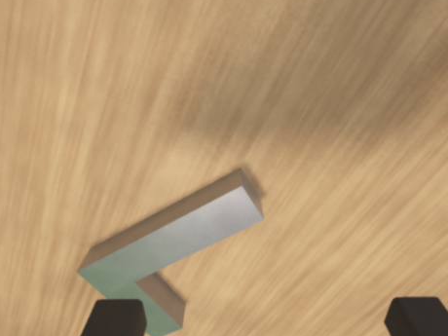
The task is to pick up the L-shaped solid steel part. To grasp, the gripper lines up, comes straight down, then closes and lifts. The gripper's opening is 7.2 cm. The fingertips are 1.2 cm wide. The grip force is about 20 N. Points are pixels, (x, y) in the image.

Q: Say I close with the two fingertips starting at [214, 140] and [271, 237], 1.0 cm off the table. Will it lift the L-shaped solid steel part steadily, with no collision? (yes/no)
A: no
